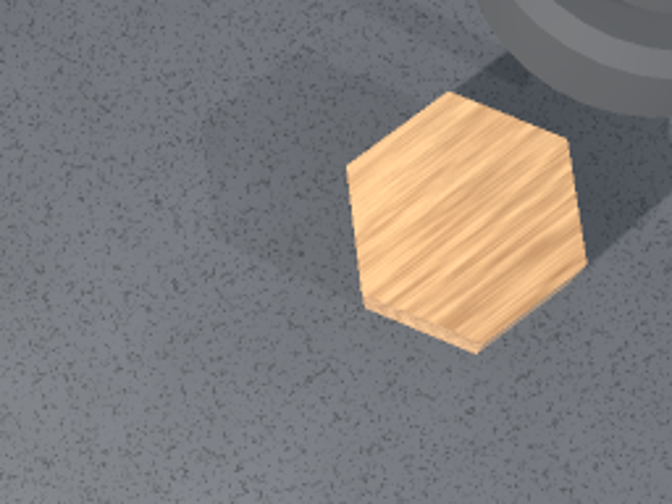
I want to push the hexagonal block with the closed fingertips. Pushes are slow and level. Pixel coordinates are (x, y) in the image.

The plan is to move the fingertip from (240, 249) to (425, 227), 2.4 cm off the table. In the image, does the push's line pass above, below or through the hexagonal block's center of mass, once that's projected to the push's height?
Through it

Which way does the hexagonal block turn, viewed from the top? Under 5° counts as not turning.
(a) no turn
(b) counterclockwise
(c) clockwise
a
